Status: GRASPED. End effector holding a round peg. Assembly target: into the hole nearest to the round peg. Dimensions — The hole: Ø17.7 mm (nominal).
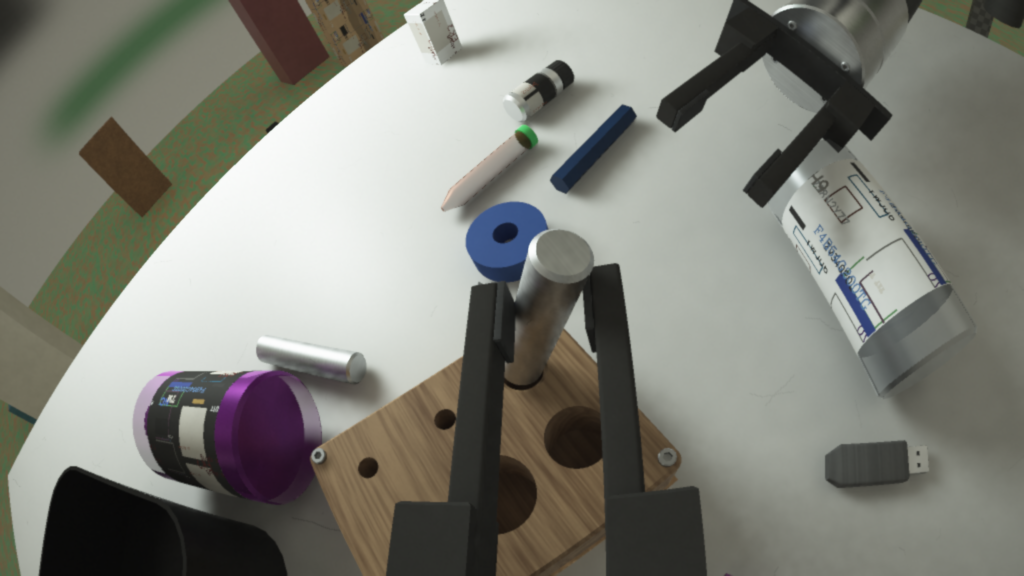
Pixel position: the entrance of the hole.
(521, 368)
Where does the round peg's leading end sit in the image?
(520, 365)
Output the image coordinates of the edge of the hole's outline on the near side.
(527, 387)
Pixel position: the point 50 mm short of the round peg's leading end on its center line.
(544, 302)
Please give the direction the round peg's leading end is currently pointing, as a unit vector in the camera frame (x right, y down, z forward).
[-0.12, 0.53, 0.84]
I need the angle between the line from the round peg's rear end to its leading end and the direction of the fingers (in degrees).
83°
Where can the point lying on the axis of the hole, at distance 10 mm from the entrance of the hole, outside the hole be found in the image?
(518, 356)
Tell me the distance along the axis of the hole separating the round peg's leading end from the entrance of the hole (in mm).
2.3 mm
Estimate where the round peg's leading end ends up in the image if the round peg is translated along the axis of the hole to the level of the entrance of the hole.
(521, 368)
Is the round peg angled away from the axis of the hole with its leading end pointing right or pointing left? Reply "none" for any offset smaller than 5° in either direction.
Left
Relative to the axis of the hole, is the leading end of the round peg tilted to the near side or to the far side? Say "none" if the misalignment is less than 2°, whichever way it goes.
Far side
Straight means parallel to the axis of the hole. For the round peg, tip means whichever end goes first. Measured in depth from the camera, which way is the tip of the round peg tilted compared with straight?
Away from the camera
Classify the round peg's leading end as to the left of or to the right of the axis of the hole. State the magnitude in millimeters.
Left, 0.1 mm
